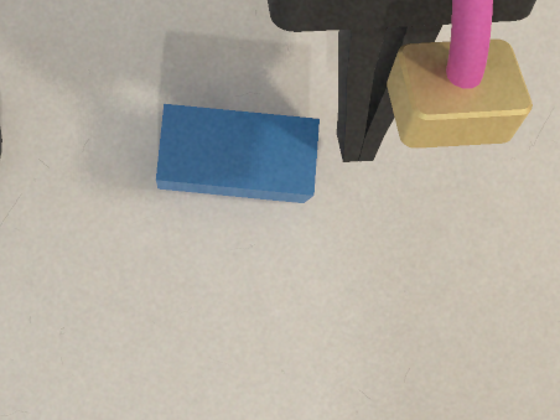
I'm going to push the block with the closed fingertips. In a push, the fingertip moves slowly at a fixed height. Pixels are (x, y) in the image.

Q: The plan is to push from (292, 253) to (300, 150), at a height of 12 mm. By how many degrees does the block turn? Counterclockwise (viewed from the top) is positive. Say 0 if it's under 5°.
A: 50
